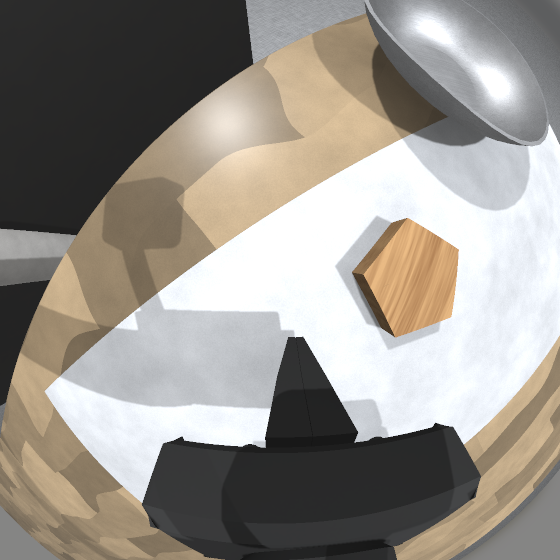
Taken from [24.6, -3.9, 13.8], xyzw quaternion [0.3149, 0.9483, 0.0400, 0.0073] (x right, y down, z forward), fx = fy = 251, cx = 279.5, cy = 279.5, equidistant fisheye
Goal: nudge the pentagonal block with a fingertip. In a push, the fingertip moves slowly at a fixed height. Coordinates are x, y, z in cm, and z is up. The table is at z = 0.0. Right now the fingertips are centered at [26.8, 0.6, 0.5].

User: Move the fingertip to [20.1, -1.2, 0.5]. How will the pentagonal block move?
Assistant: It slides, and turns clockwise by about 30° (seen from above).

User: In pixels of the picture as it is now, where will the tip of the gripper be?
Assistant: [371, 250]

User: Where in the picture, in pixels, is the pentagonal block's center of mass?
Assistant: [410, 278]

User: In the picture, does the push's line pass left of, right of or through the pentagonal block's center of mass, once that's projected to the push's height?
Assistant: Left of it

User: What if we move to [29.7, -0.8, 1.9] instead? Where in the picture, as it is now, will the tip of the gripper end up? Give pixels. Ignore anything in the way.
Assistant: [235, 369]

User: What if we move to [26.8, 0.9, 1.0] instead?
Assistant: [297, 355]
